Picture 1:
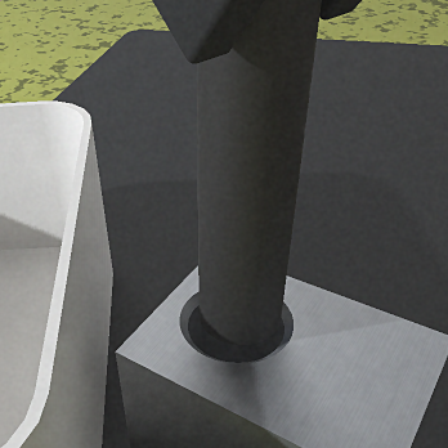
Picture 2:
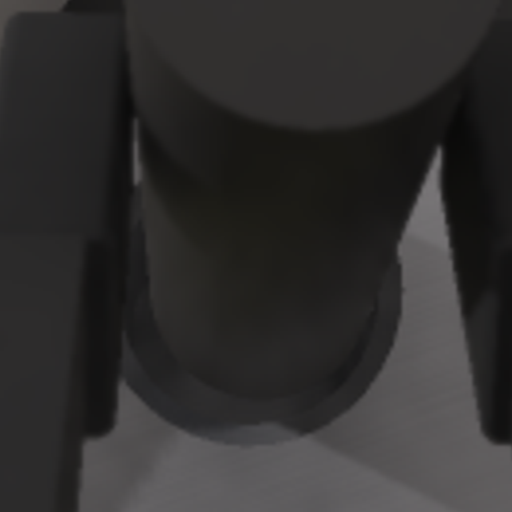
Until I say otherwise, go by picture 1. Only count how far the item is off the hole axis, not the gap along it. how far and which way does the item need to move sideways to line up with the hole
0.8 mm left
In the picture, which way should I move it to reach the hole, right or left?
left
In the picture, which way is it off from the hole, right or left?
right
